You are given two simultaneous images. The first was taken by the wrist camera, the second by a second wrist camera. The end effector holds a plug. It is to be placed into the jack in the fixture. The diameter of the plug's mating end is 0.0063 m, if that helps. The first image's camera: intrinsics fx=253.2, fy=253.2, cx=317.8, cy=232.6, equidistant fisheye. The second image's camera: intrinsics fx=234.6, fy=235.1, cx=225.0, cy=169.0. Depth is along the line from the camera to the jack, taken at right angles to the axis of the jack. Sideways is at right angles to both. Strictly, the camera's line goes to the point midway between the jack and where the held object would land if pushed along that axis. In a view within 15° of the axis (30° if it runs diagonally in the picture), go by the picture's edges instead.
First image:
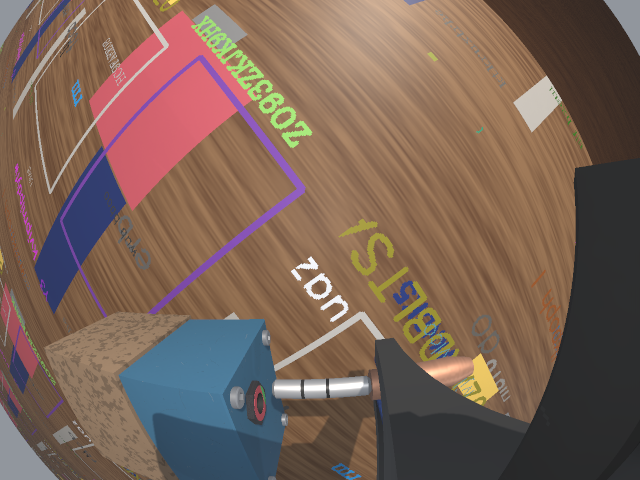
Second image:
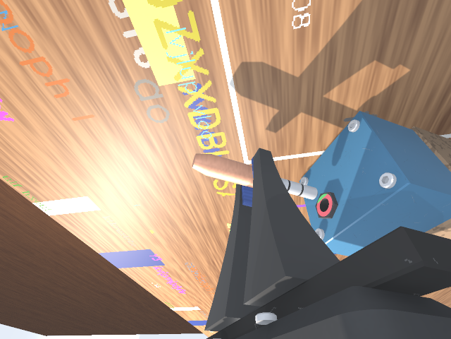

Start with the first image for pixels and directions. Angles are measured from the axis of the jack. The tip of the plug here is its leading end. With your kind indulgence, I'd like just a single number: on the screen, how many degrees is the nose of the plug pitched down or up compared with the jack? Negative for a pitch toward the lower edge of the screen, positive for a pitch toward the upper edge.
+2°

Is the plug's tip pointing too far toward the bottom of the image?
No

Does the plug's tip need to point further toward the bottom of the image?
Yes

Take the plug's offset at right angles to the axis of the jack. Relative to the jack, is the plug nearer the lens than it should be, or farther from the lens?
Farther

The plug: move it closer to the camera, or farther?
Closer

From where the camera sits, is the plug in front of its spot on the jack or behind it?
behind

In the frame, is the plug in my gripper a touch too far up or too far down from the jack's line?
up

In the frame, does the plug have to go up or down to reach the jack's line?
It has to go down in the frame.
